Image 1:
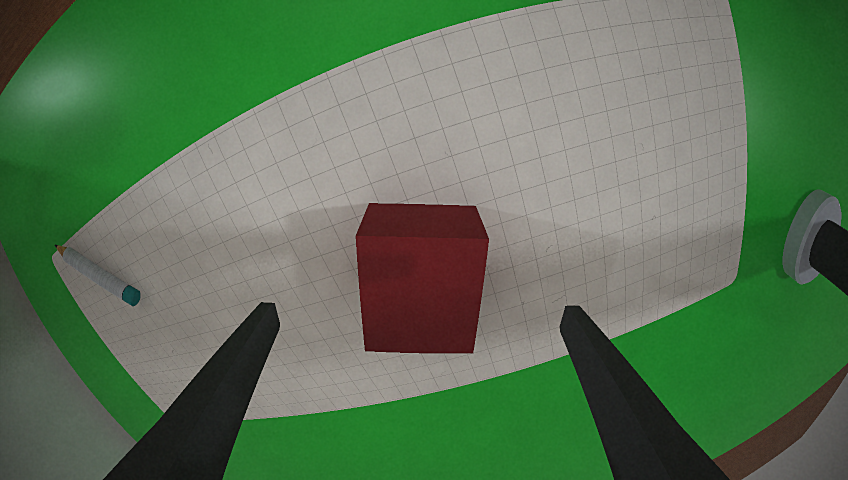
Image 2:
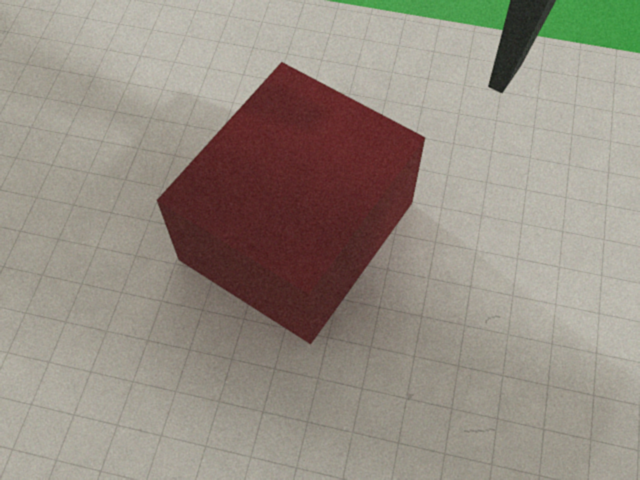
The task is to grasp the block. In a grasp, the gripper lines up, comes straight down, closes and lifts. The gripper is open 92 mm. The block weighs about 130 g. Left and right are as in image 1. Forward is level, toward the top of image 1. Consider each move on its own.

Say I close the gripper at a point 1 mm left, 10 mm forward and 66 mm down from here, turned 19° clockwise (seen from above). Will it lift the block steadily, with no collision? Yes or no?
No

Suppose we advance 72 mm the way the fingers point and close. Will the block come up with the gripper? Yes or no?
Yes

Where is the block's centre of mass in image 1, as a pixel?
(420, 278)

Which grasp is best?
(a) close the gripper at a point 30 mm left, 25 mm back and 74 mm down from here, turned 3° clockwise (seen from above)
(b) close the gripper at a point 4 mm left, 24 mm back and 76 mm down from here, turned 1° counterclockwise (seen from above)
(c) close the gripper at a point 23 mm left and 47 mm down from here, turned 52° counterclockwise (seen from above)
(b)

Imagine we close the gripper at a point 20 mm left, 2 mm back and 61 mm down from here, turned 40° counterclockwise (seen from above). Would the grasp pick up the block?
No

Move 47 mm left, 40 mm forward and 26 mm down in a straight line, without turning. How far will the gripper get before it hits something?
All the way

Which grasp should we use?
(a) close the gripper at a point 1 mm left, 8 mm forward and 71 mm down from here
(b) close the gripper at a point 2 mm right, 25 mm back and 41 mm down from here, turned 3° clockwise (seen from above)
(a)

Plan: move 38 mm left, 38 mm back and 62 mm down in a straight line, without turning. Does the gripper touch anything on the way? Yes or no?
Yes

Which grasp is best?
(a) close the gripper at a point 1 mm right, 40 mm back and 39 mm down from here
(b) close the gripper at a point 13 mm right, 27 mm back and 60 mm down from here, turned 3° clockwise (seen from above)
(b)

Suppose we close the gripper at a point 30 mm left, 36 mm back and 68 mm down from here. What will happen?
A finger hits the block on the way in.

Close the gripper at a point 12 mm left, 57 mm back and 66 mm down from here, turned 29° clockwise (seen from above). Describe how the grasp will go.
It slips out as the fingers close.

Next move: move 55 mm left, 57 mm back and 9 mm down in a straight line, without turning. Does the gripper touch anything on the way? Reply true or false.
false
